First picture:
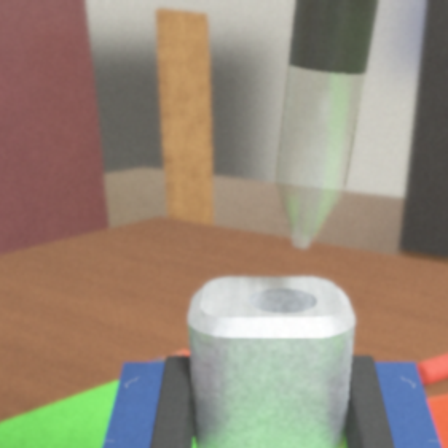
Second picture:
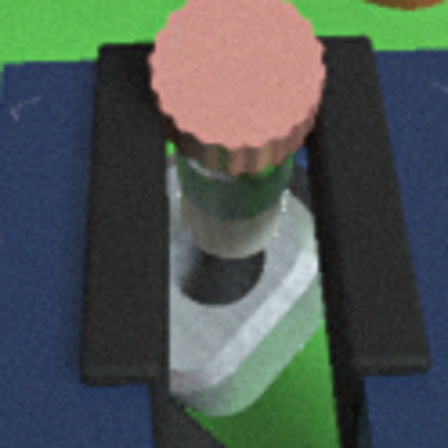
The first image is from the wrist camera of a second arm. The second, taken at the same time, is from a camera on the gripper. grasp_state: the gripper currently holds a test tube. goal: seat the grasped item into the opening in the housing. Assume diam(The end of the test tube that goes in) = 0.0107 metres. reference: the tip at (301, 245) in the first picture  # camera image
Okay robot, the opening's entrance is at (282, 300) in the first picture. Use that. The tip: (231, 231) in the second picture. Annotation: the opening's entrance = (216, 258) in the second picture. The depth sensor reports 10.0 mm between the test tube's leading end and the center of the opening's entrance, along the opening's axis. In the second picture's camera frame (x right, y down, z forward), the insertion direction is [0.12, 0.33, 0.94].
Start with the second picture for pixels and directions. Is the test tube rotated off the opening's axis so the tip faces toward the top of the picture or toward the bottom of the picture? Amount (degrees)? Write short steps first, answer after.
Tip at (231, 231)
50 mm back along its center line: (237, 74)
If it were straight, that would be at (153, 81)
The difference has a component of 6.2 px toward the top of the picture
At about 12.09 px/mm, that's 6.2 / 12.09 = 0.5 mm
Its back end leans asin(0.5 / 50) = 1° that way, so its tip points toward the bottom of the picture
So: 1° down

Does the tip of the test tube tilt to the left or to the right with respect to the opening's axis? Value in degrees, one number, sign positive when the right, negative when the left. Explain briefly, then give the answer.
Tip at (231, 231)
50 mm back along its center line: (237, 74)
If it were straight, that would be at (153, 81)
The difference has a component of 82.4 px to the right
At about 12.84 px/mm, that's 82.4 / 12.84 = 6.4 mm
Its back end leans asin(6.4 / 50) = 7° that way, so its tip points to the left
So: -7

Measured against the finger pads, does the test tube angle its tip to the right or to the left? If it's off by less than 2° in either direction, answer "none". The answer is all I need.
none
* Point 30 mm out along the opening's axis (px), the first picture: (287, 106)
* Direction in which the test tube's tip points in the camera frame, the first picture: [-0.09, 0.83, 0.55]
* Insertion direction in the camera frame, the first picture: [0.00, 0.88, 0.48]
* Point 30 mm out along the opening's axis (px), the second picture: (176, 193)
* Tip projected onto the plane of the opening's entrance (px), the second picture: (241, 250)
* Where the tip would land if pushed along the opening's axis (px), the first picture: (299, 303)
